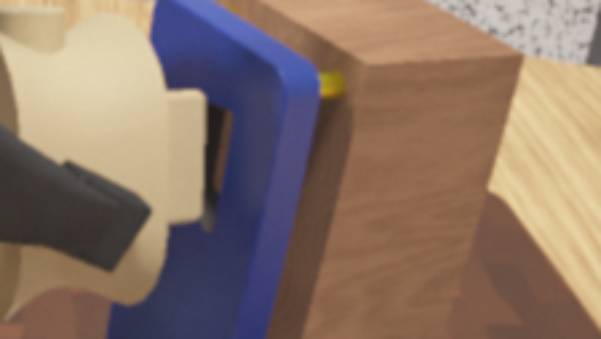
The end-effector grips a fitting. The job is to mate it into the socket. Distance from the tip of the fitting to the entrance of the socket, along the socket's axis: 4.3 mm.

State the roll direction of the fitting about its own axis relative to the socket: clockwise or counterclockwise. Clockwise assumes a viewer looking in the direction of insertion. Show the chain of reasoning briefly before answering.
Across its tip, its midline runs from (185, 210) to (188, 91)
Matched to the socket, that would run from (177, 205) to (197, 96)
So it's rolled about 16° counterclockwise
Answer: counterclockwise
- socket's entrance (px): (204, 160)
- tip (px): (187, 151)
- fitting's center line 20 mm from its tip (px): (90, 160)
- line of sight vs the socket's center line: 57°
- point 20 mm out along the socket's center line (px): (111, 173)
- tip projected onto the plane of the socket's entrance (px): (207, 149)
